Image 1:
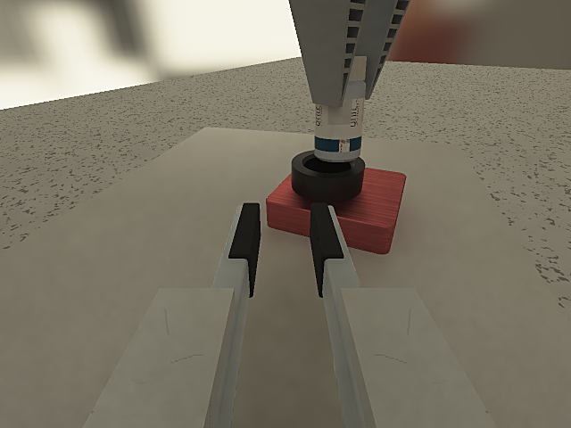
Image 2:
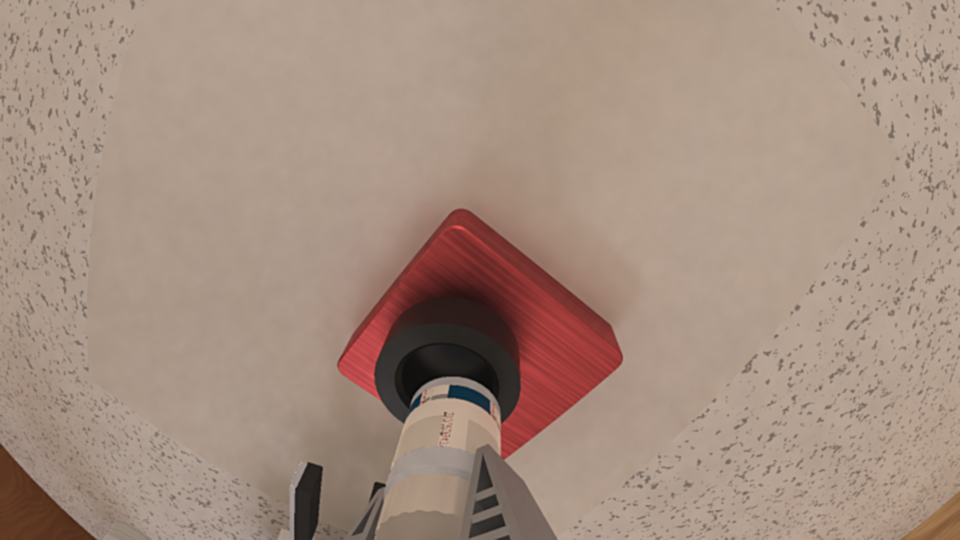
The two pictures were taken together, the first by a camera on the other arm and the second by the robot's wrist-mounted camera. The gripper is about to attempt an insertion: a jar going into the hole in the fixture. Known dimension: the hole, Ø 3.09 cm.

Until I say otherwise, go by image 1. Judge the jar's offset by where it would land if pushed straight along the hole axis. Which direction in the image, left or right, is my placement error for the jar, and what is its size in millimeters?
Right, 6 mm

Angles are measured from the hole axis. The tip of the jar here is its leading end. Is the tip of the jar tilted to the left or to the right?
The tip is tilted to the right.

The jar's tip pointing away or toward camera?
toward

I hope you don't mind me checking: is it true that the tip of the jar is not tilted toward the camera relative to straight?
No

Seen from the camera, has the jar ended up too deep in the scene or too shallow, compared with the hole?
Too shallow

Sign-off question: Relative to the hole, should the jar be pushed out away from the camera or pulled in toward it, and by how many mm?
Out away from the camera, 4 mm
